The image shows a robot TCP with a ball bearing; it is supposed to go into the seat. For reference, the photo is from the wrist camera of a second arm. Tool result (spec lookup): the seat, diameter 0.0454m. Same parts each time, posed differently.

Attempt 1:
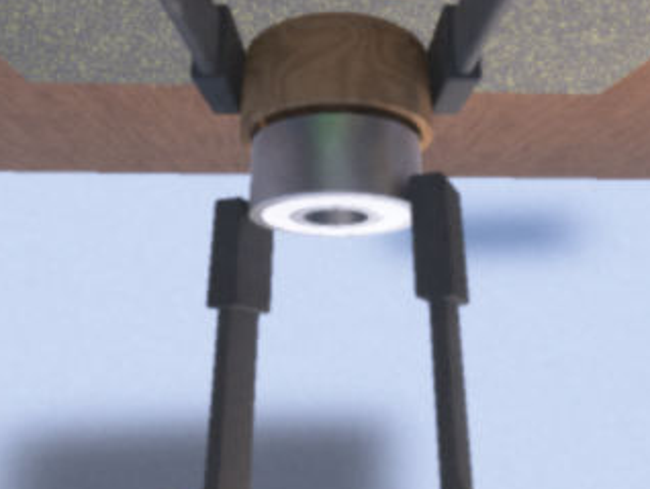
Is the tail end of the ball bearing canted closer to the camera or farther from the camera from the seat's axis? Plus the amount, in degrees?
0°

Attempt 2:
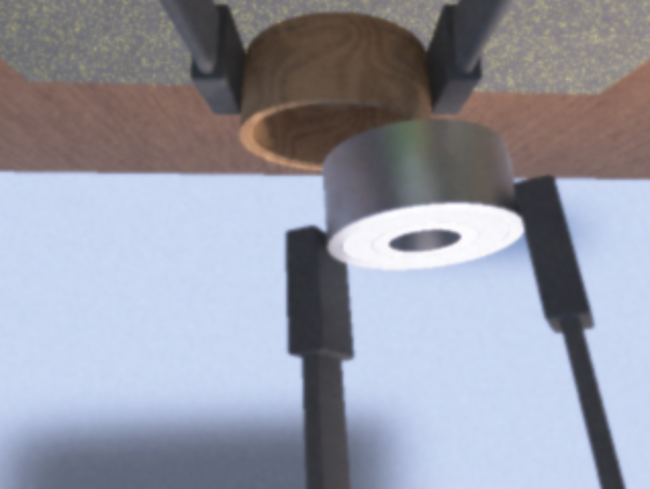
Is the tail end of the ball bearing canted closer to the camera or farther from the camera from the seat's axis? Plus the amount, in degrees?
6° closer

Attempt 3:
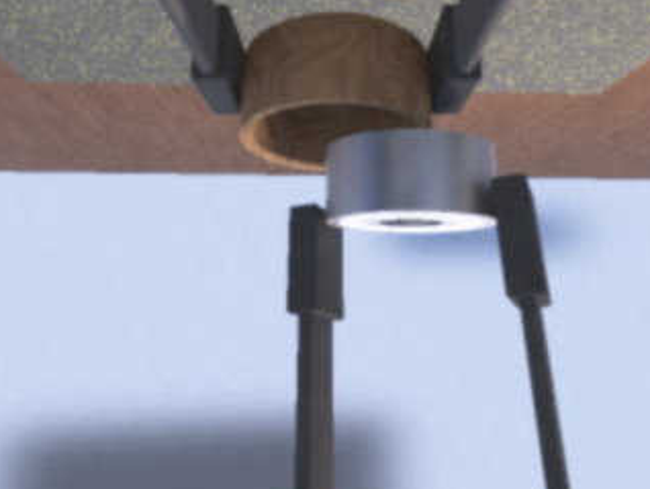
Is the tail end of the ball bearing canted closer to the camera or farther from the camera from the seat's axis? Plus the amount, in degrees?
7° farther

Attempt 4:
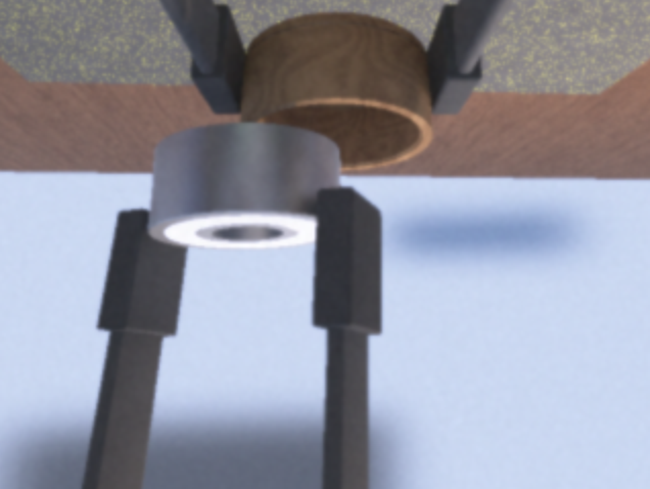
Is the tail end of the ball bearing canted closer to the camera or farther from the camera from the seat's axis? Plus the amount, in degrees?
2° farther

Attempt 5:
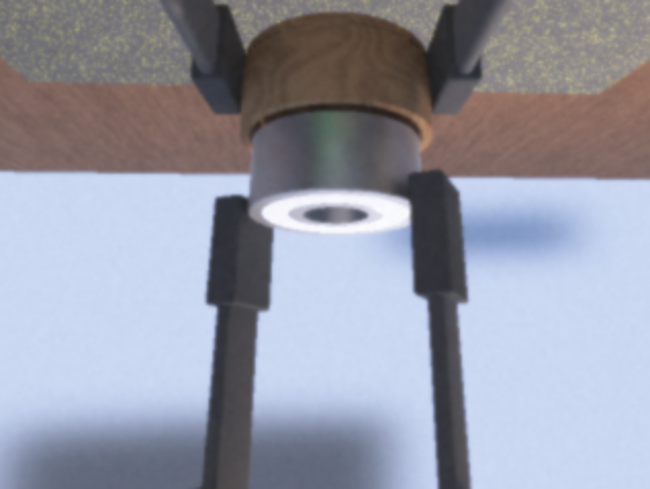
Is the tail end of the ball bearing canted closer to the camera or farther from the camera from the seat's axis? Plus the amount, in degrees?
0°

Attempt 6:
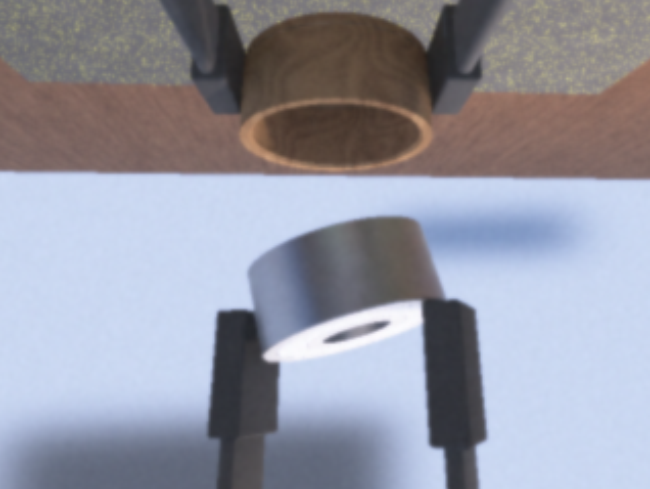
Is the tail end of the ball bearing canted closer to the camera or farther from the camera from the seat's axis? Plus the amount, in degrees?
6° closer

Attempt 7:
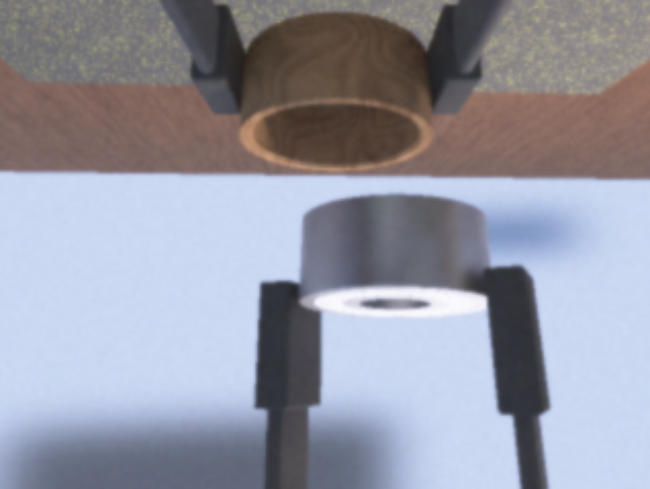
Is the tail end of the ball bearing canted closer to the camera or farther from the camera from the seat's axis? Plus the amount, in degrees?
2° closer
